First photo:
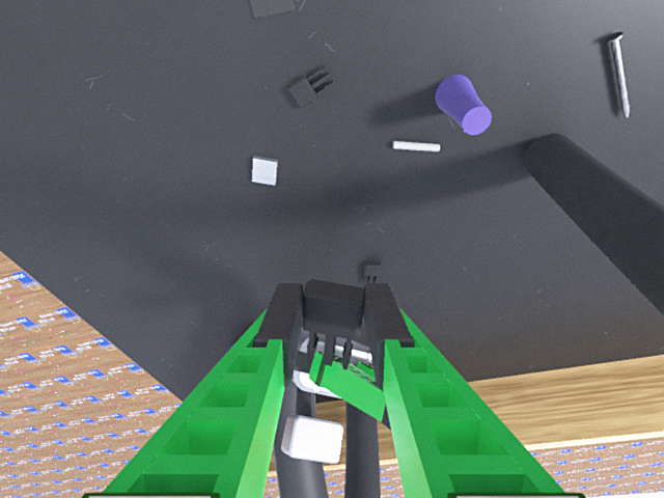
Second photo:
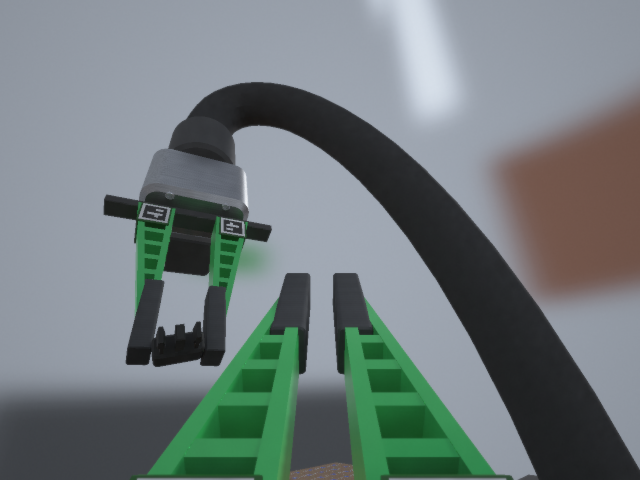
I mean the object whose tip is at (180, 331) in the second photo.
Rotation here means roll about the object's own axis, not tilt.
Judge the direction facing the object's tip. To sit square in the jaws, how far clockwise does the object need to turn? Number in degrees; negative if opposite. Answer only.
11
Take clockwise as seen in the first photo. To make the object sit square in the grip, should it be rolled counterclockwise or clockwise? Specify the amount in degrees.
Counterclockwise, 11°
